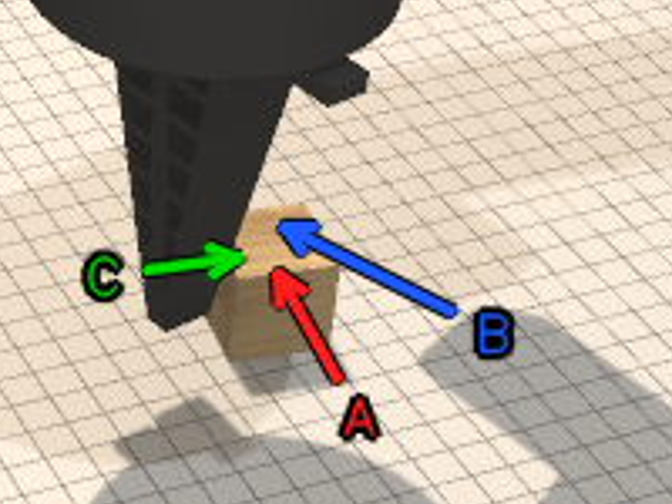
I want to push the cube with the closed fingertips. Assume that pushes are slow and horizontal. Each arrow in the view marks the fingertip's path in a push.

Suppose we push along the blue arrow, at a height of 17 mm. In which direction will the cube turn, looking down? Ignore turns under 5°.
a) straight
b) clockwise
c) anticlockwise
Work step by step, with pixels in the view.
The push goes from (451, 311) to (284, 226).
In the view, it goes mostly left.
The center of mass is at (266, 282). Projected to the push's height, it's at (268, 269).
The push's line passes above the center of mass.
Pushing left, above the center of mass, turns it counterclockwise.
Answer: c
